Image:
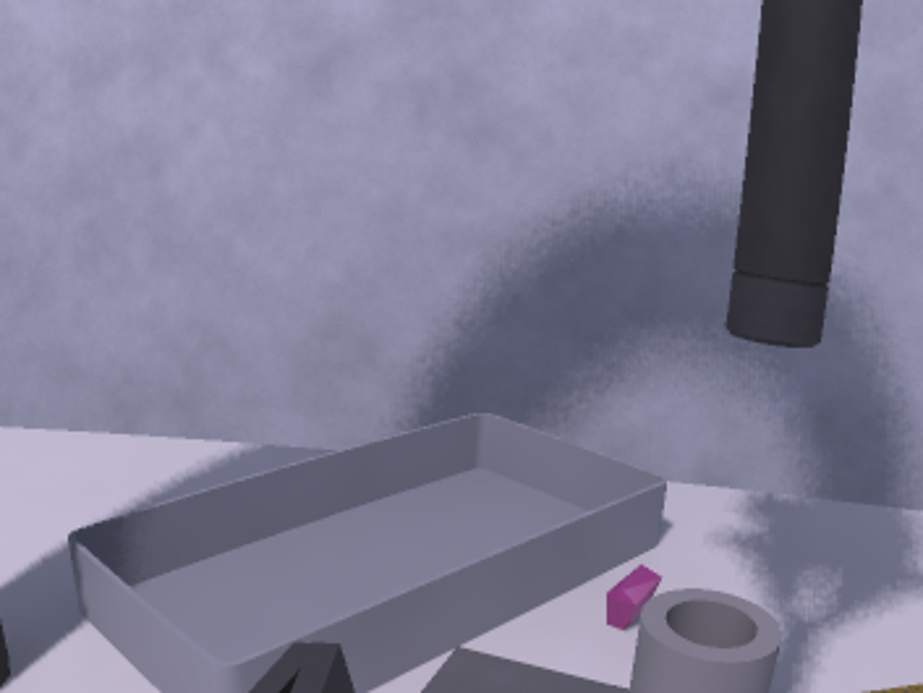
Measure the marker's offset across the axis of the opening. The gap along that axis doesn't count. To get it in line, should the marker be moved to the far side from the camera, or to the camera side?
To the camera side, 2.5 mm.
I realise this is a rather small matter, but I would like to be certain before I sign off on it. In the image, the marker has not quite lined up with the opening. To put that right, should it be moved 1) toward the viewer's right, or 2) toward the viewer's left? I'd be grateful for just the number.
2
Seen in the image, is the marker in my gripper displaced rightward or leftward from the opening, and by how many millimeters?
Rightward, 1.8 mm
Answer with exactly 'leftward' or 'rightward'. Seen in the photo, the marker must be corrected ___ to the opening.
leftward
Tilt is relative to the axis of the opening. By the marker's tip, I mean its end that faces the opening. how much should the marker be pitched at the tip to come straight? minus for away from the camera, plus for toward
-3.1°
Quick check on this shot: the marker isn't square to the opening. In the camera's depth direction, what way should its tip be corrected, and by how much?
Away from the camera, 3.1°
